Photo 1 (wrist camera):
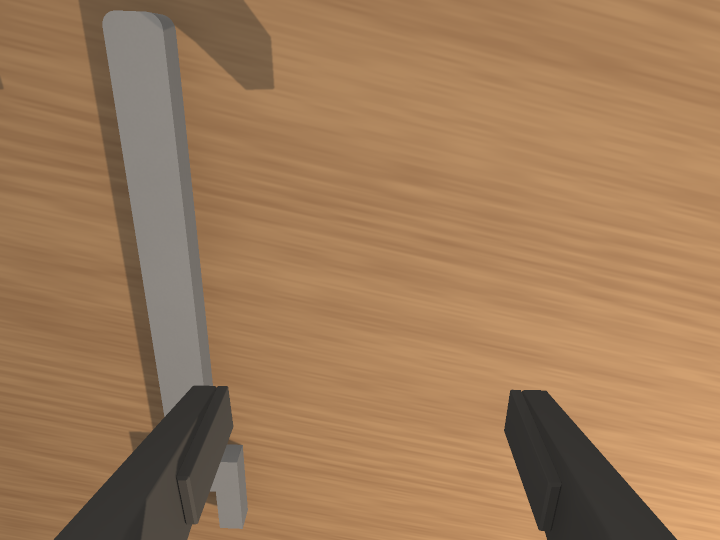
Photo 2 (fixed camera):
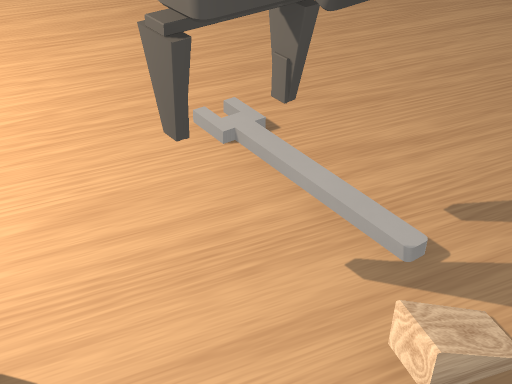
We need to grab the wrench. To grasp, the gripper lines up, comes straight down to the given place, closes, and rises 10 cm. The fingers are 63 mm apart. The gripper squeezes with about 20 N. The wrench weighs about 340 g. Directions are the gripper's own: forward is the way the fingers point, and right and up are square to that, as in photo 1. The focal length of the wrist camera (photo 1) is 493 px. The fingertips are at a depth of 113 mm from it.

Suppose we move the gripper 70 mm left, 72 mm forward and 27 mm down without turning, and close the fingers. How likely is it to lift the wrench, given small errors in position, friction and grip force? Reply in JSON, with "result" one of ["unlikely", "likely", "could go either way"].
{"result": "likely"}

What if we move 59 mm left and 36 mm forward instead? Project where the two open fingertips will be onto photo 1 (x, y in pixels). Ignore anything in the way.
(65, 324) and (276, 327)

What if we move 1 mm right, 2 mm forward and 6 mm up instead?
(235, 379) and (511, 382)

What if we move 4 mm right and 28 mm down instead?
(258, 494) and (509, 498)

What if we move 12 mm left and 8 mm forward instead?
(190, 383) and (446, 386)

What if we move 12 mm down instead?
(236, 444) and (500, 448)

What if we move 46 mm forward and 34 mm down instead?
(276, 397) and (460, 400)

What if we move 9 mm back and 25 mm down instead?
(232, 517) and (503, 522)
